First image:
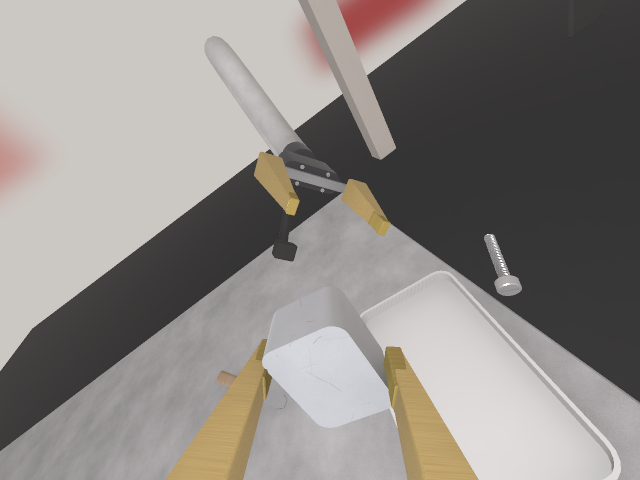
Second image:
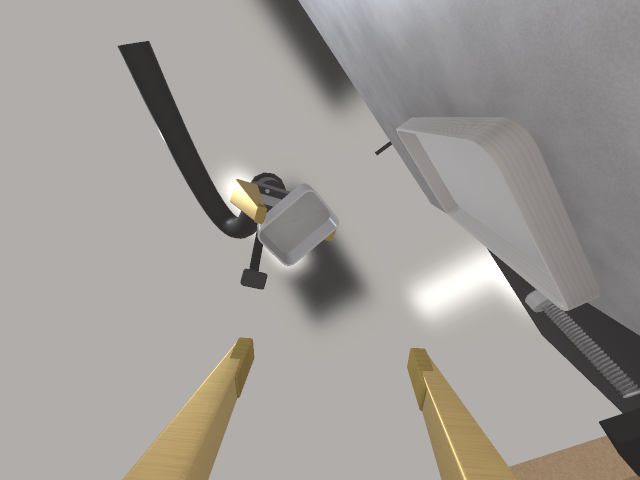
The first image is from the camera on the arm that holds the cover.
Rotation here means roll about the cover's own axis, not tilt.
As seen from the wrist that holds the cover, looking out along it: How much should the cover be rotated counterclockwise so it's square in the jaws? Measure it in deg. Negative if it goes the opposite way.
-32
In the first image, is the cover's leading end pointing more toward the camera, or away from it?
away
